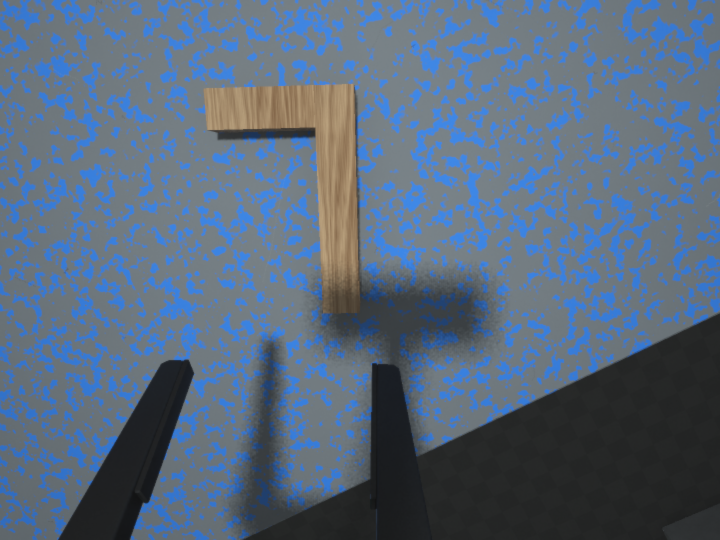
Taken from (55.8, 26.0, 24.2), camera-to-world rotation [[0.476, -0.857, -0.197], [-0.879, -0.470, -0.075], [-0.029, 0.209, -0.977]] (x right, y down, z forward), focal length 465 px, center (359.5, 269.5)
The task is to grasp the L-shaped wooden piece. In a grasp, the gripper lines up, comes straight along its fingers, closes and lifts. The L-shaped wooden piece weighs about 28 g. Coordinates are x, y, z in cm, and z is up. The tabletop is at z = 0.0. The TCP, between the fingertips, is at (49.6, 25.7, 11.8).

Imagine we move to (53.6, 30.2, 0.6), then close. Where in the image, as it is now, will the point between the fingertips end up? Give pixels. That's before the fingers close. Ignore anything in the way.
(277, 169)

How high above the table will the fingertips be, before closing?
0.6 cm

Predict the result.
A finger hits the L-shaped wooden piece on the way in.

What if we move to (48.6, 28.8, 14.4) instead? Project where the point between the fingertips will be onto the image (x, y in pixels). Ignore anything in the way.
(117, 389)

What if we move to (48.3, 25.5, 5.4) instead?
(300, 333)
